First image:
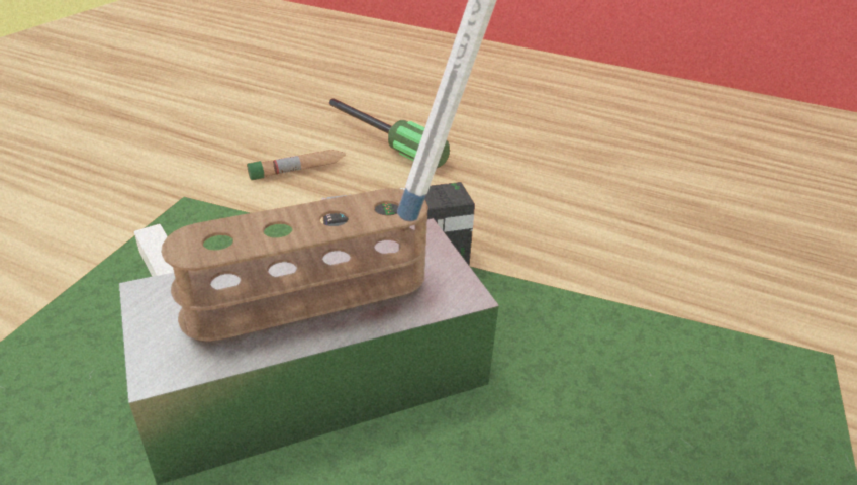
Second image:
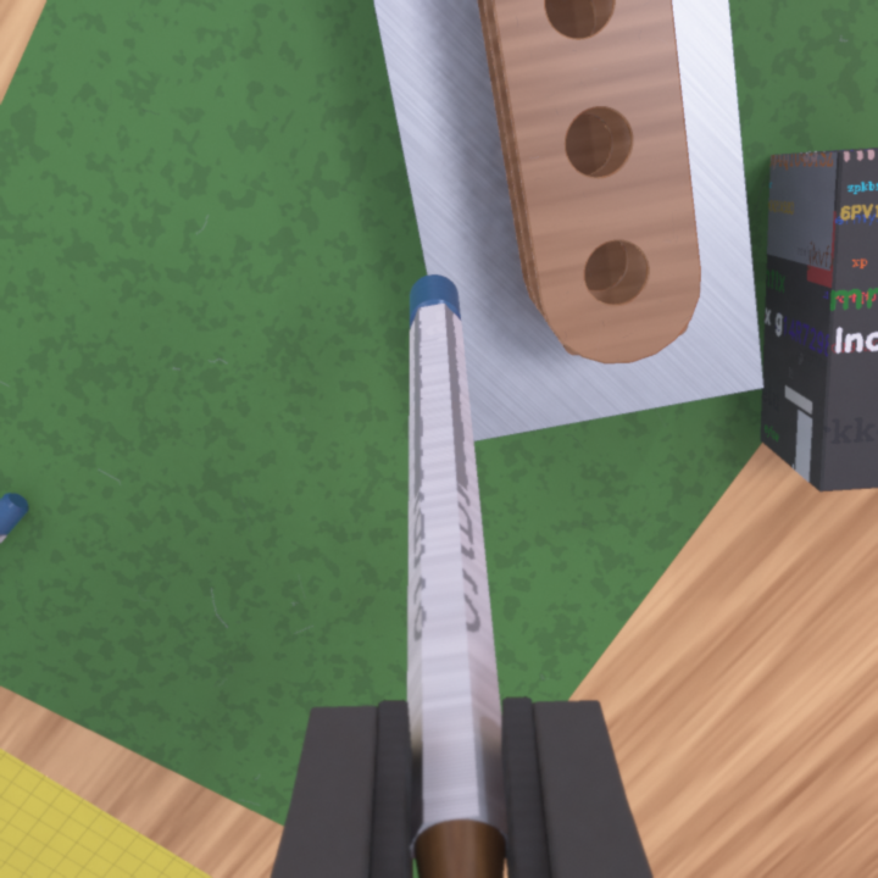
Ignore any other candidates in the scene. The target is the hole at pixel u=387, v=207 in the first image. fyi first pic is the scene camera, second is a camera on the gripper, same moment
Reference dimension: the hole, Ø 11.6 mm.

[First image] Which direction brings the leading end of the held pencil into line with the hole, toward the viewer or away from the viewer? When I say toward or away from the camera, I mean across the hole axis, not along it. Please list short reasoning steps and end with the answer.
The first image: leading end at (406, 217), hole at (387, 207)
The second image: leading end at (434, 294), hole at (616, 273)
Let g be the gap along the axis, d the offset away from the first image's camera, and s the offset to the right in the first image
s ≈ 7.4 mm
In the first image it looks -3.4 mm out along the axis: 0.84 g + 0.54 d - 0.01 s = -3.4
In the second image it looks -23.4 mm out along the axis: 0.22 g + 0.92 d + 0.33 s = -23.4
Solving: g = 16.7 mm, d = -32.1 mm
So: Away
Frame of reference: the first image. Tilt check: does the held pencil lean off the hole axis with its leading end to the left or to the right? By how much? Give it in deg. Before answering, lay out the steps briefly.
Leading end at (406, 217)
50 mm back along its center line: (451, 88)
If it were straight, that would be at (409, 86)
The difference has a component of 42.7 px to the right
At about 3.1 px/mm, that's 42.7 / 3.1 = 13.8 mm
Its rear end leans asin(13.8 / 50) = 16° that way, so its leading end points to the left
So: Left, 16 degrees
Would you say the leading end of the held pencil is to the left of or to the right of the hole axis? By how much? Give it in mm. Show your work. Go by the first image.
Leading end at (406, 217), hole at (387, 207)
Gap along the axis ≈ 16.8 mm
Pushed straight in, it lands at (405, 254)
Its miss has a component of 18.7 px to the right
Scale that way ≈ 2.53 px/mm
Offset = 18.7 / 2.53 = 7.4 mm
So: Right, 7.4 mm
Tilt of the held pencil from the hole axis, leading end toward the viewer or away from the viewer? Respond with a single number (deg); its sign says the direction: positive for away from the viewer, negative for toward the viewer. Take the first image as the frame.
-4
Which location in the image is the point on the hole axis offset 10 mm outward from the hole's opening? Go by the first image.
(387, 186)
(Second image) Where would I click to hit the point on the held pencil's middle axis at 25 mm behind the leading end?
(437, 368)
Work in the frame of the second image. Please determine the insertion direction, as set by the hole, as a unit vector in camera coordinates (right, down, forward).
[0.00, -0.29, 0.96]
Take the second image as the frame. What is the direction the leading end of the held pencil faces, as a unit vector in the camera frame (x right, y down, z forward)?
[-0.02, -0.55, 0.83]
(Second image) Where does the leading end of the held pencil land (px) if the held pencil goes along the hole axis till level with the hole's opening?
(434, 282)
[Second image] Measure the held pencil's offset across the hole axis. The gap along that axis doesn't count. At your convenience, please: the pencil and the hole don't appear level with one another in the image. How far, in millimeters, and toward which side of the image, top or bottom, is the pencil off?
Toward the bottom, 1.6 mm
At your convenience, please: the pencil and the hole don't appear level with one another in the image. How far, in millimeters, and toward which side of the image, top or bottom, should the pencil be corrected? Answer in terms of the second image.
Toward the top, 1.6 mm
